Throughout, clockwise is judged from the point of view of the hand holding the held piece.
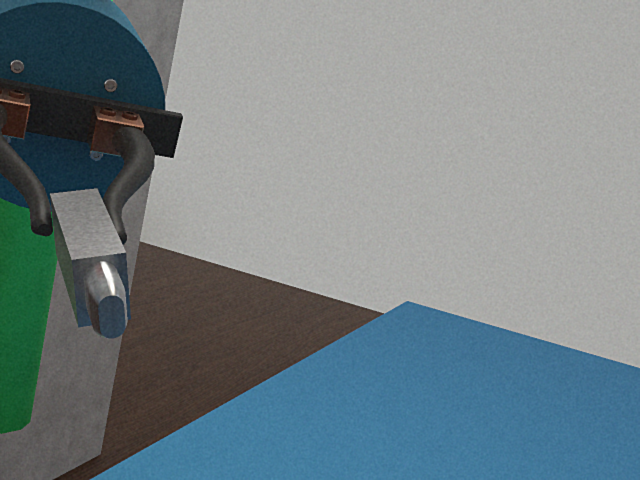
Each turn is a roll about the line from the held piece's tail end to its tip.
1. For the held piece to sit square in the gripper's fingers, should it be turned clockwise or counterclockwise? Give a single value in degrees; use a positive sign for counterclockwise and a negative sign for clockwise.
16

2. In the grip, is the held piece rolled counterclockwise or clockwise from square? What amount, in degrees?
Clockwise, 16°
